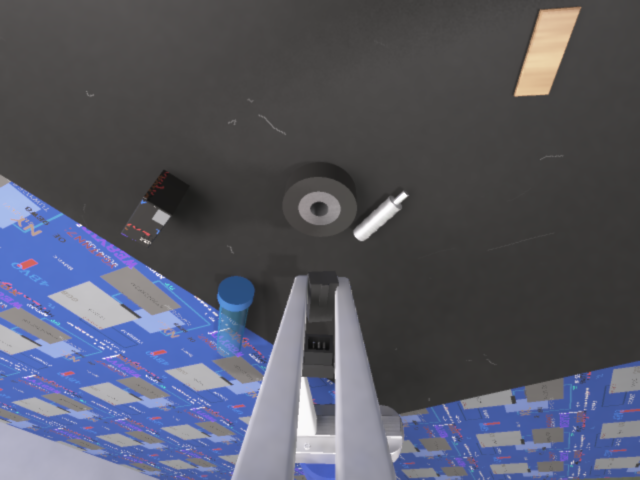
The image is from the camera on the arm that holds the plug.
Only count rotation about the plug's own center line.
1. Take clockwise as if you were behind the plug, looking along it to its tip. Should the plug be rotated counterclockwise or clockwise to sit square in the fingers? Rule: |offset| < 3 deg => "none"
clockwise
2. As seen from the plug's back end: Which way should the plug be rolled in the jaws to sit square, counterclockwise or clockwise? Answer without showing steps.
clockwise
